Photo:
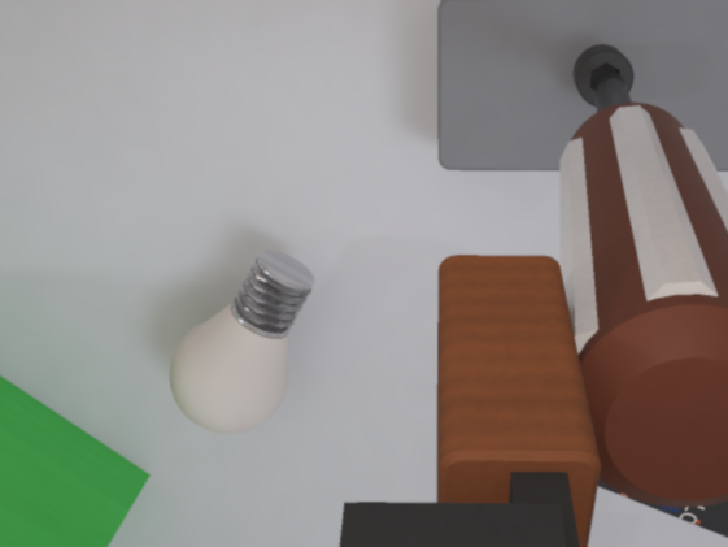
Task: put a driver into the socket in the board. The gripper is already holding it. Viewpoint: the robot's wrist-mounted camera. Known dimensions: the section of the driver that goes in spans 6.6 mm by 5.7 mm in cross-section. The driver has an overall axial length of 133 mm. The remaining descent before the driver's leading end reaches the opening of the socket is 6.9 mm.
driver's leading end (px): [609, 85]
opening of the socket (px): [605, 79]
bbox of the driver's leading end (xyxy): [594, 70, 623, 100]
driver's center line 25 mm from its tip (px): [615, 112]
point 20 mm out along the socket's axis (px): [617, 96]
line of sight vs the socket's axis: 12 degrees
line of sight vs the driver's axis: 12 degrees
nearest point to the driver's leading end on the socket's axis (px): [609, 84]
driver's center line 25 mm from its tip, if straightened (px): [626, 108]
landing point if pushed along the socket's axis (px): [605, 79]
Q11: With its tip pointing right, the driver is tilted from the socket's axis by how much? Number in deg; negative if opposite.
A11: 4
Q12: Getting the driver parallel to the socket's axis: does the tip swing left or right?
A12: left
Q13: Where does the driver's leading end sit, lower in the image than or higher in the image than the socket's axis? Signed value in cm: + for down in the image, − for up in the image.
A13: 0.01
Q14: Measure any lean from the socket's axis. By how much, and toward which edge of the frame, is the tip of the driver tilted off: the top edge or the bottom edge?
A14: 2° toward the top edge
